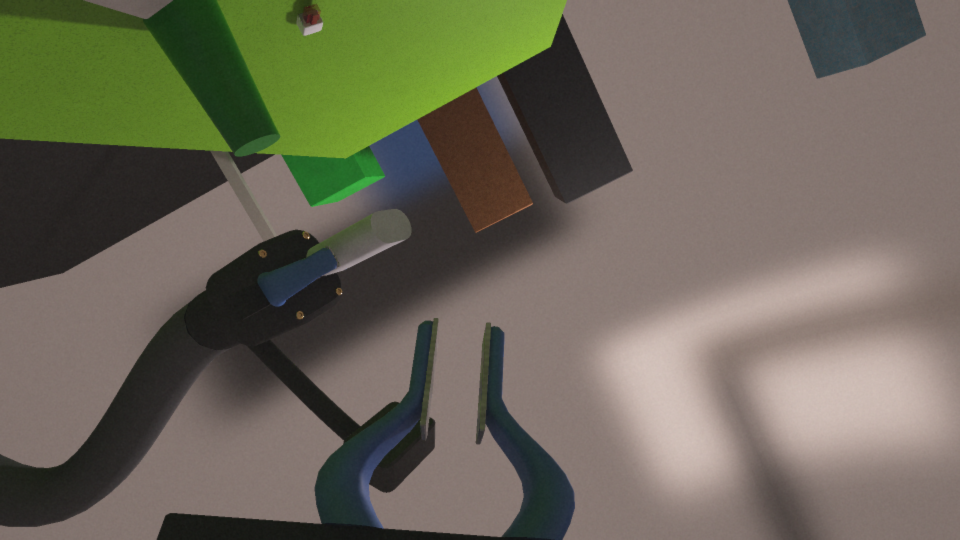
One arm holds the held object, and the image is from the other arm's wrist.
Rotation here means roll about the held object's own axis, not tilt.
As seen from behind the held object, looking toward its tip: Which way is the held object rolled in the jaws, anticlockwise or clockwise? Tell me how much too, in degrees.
anticlockwise, 10.0°

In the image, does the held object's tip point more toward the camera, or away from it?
toward

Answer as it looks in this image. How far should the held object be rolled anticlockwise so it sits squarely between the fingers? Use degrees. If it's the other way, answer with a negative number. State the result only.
10.0

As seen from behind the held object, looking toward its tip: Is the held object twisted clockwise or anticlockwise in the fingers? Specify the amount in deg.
anticlockwise, 10.0°
